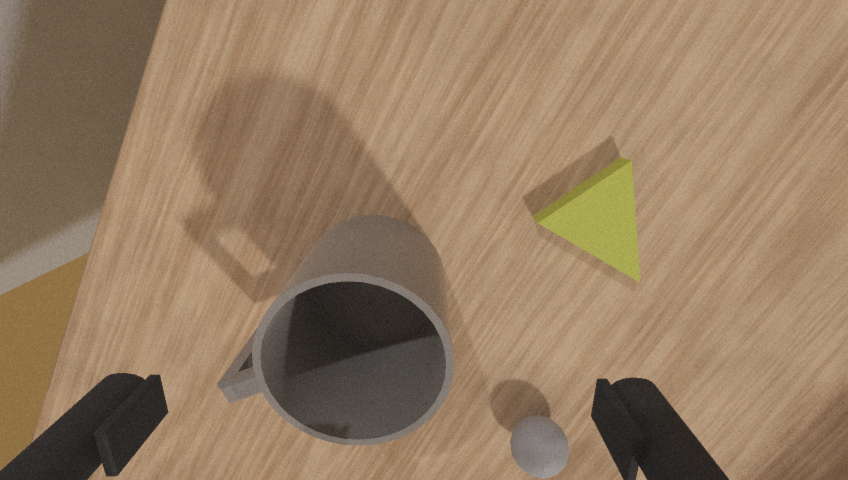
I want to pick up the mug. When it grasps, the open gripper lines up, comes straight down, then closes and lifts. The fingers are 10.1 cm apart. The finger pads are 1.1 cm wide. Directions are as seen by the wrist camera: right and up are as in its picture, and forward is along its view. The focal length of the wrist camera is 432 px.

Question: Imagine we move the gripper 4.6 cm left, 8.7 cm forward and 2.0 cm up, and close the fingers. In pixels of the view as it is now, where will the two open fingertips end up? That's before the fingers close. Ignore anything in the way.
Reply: (180, 277) and (411, 279)

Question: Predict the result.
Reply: A finger hits the mug on the way in.

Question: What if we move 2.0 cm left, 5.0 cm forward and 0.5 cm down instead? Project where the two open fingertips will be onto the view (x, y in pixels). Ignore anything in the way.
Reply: (192, 357) and (479, 360)

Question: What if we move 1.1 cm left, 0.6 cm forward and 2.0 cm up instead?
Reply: (137, 305) and (539, 308)

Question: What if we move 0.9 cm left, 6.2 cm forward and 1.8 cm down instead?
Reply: (238, 382) and (505, 384)

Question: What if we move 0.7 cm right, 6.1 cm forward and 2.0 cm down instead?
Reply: (280, 387) and (548, 390)
